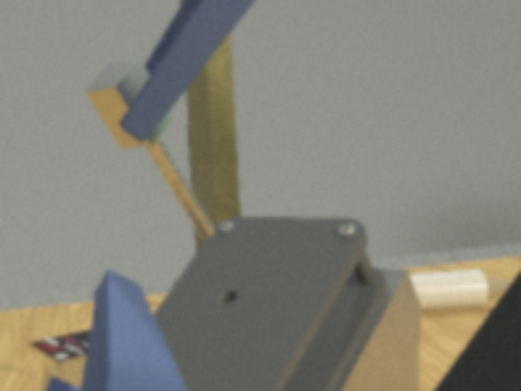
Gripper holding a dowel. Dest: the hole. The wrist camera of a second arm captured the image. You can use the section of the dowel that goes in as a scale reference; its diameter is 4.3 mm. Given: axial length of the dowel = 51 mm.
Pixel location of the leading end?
(208,234)

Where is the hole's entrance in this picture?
(227,297)

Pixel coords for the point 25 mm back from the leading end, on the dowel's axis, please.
(164,162)

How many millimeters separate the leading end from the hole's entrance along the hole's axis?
22.4 mm

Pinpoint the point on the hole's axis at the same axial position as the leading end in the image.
(193,241)

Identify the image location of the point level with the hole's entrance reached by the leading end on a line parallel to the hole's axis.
(242,290)

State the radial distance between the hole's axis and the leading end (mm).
4.5

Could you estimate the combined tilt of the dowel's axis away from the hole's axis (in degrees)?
1
